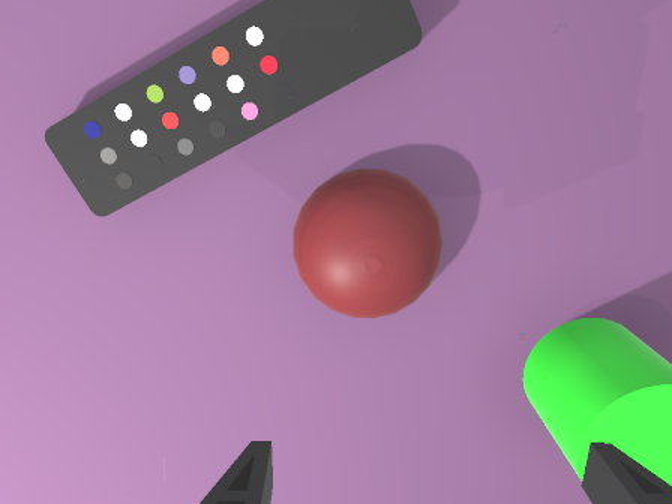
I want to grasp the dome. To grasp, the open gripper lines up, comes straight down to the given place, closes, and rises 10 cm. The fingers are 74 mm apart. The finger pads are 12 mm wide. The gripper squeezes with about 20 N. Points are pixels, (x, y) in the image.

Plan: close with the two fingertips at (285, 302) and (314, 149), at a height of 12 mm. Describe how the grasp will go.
It slips out as the fingers close.
